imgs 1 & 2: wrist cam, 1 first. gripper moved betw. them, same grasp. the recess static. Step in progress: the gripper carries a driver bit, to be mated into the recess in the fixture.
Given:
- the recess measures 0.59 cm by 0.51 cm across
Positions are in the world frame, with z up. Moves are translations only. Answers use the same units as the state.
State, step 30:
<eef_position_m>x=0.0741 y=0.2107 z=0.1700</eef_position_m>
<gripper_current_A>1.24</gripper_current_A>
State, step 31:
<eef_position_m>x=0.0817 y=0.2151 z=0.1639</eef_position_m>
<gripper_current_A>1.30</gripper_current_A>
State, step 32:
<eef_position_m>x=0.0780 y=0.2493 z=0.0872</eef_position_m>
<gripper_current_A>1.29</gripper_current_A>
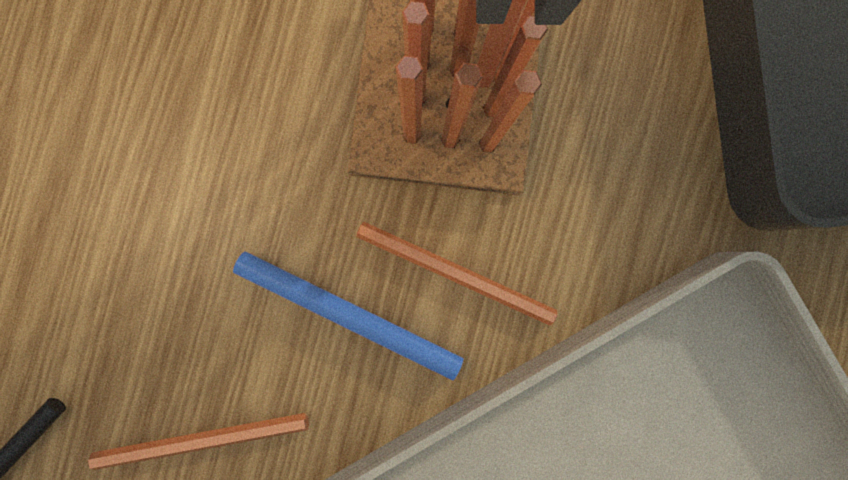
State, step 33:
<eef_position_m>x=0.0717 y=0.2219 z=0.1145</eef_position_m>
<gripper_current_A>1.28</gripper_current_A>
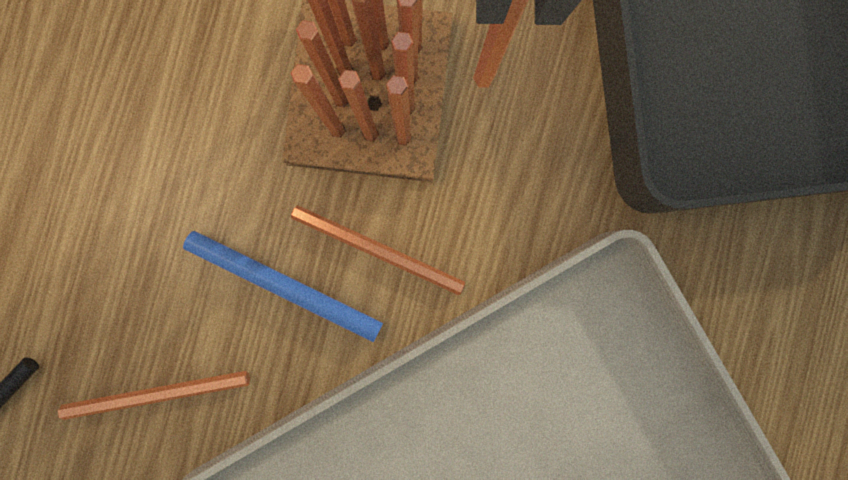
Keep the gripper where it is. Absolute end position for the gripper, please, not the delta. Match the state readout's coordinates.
x=0.0717 y=0.2219 z=0.1145
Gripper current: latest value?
1.28 A
